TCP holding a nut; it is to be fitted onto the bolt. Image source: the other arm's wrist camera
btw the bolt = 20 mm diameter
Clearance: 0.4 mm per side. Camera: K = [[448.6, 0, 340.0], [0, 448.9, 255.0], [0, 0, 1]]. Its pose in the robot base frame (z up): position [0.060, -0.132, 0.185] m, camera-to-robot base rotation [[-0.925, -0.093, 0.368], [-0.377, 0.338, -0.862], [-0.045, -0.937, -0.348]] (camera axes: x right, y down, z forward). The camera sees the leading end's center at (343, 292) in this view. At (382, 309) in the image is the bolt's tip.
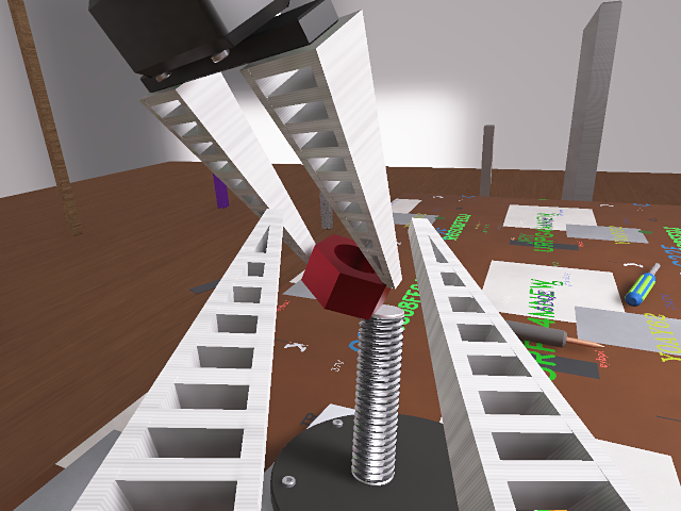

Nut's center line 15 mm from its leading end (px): (356, 262)
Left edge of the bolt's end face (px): (361, 308)
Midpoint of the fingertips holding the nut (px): (353, 274)
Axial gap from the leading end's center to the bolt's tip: 8.1 mm
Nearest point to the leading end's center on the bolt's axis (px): (383, 291)
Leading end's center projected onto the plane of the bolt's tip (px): (342, 311)
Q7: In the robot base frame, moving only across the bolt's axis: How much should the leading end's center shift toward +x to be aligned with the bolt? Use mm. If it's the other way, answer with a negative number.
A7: -13.8
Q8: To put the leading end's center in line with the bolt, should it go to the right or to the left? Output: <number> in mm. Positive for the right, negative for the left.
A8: 16.8
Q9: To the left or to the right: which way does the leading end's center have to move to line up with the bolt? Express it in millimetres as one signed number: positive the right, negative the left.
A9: 16.8
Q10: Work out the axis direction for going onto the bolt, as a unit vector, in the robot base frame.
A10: [0.00, 0.23, -0.97]
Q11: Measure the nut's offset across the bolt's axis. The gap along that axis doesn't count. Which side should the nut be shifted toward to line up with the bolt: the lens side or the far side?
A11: the far side
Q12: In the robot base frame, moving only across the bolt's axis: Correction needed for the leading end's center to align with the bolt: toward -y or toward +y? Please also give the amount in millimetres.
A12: -y, 11.3 mm
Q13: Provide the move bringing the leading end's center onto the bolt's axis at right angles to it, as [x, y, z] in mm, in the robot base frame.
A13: [-13.8, -11.3, -2.7]
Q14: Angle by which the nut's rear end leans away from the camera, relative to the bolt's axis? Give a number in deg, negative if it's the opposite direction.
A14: -18
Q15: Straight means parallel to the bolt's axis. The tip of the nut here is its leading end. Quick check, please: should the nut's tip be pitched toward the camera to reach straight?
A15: Yes
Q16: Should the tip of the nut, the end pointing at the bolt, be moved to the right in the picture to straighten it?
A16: Yes
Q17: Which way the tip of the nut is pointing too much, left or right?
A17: It points too much to the left.
